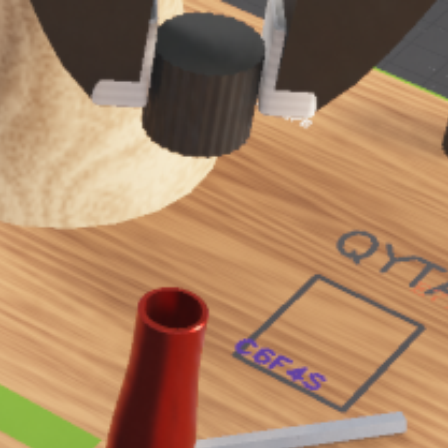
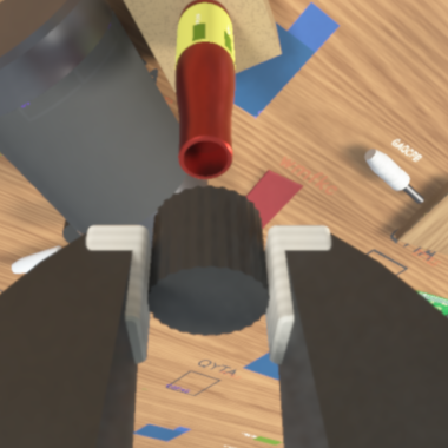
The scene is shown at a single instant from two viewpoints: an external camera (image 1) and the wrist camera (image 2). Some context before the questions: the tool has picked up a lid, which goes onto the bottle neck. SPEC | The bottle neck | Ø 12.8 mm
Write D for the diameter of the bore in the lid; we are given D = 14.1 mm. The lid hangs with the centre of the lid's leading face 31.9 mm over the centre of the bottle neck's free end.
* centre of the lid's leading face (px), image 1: (195, 125)
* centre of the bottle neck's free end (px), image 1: (173, 309)
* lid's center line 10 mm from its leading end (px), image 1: (203, 76)
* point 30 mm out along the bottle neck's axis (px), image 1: (196, 173)
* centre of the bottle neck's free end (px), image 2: (205, 159)
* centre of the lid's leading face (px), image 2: (207, 226)
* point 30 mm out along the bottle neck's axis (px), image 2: (206, 258)
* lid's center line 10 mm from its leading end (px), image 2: (207, 271)
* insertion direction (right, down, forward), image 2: [0.01, -0.78, 0.62]
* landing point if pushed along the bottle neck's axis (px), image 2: (206, 117)
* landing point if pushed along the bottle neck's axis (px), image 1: (172, 269)
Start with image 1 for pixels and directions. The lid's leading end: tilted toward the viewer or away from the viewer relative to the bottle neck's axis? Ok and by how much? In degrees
0 degrees
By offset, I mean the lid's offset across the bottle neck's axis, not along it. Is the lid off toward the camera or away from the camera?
away from the camera
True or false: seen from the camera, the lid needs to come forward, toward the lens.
True
